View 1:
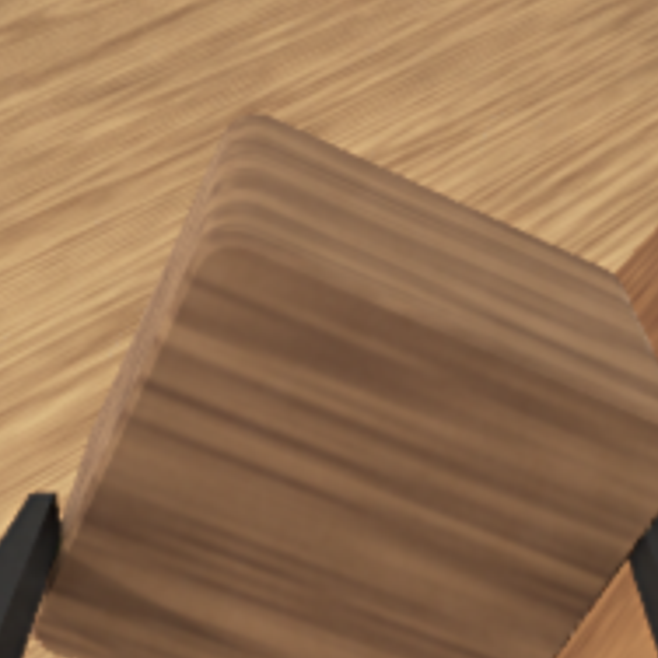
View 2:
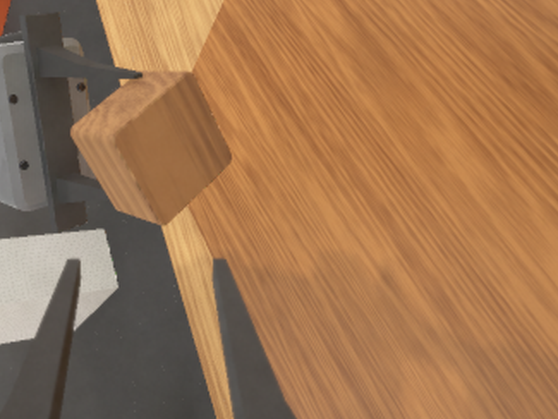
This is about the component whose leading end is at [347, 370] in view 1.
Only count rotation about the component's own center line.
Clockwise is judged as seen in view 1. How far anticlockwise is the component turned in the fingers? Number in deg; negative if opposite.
-25

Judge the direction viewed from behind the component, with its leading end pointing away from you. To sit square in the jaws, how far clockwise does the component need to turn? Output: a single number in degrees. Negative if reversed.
-25
